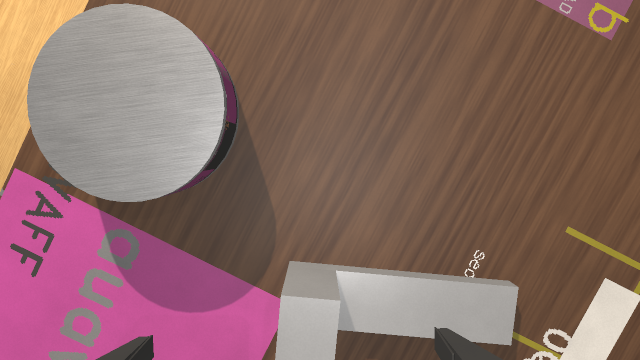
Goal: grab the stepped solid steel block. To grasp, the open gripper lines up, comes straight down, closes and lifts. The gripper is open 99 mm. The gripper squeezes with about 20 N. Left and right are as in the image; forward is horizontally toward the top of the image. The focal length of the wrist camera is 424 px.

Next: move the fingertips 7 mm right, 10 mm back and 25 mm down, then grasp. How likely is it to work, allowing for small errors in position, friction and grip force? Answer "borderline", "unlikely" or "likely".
borderline

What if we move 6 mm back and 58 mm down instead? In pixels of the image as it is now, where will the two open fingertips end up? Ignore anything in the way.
(199, 304) and (401, 298)

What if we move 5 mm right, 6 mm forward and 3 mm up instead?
(163, 332) and (451, 325)
